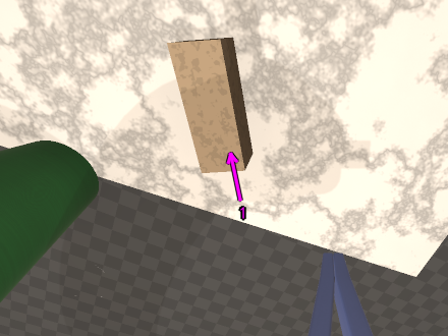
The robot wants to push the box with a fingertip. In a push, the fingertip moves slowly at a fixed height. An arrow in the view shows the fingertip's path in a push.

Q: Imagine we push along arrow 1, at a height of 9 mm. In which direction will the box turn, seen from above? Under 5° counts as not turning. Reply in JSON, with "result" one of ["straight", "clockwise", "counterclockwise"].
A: {"result": "straight"}

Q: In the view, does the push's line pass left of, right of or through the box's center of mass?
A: Through it

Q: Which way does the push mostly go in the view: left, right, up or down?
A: up

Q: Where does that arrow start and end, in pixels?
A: From (240, 199) to (230, 154)
